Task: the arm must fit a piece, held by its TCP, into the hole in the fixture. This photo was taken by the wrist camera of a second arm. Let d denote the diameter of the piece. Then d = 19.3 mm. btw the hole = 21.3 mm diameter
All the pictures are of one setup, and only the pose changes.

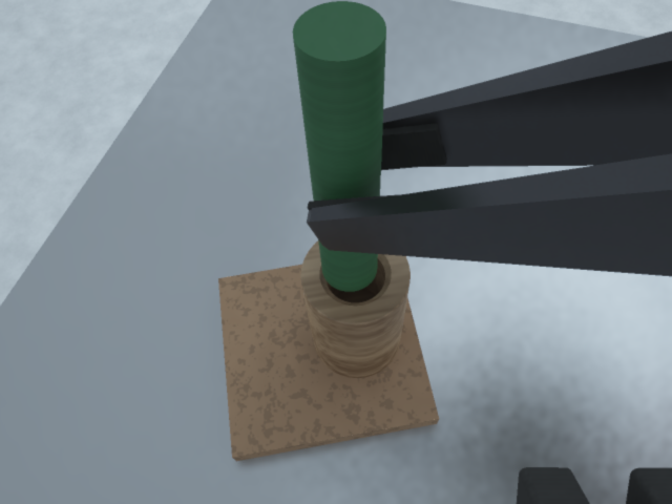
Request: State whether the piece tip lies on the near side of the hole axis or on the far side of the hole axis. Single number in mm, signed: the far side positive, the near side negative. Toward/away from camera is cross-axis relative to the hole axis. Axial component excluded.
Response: 0.4
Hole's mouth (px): (355, 273)

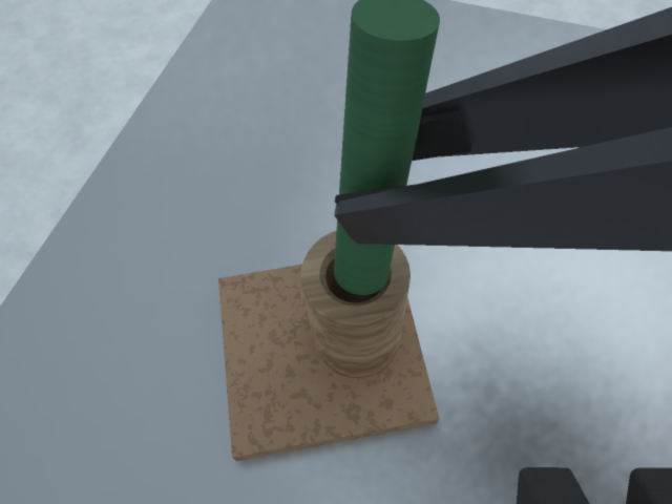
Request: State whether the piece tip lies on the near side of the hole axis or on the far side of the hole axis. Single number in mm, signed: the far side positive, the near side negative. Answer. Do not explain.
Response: -0.5
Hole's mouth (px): (355, 273)

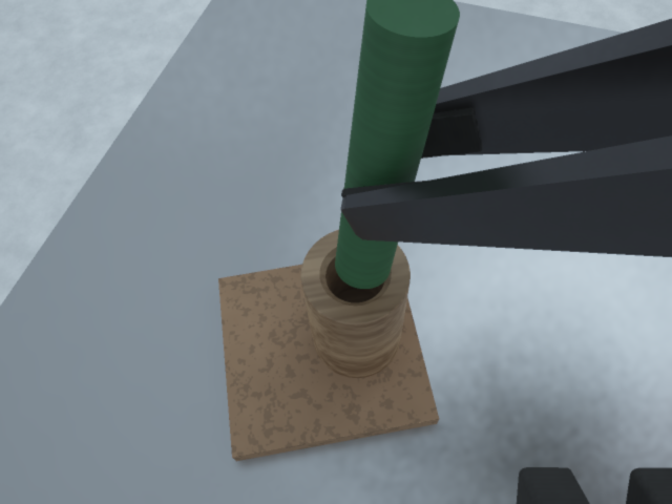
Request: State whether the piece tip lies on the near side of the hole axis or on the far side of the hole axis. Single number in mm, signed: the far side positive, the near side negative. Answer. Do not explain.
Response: -0.2
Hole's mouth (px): (355, 273)

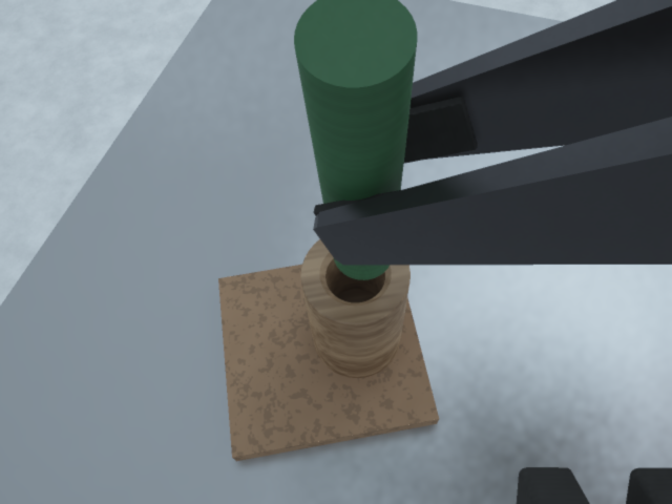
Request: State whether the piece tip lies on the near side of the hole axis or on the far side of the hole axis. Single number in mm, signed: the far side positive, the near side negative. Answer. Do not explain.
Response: -4.2
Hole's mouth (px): (355, 273)
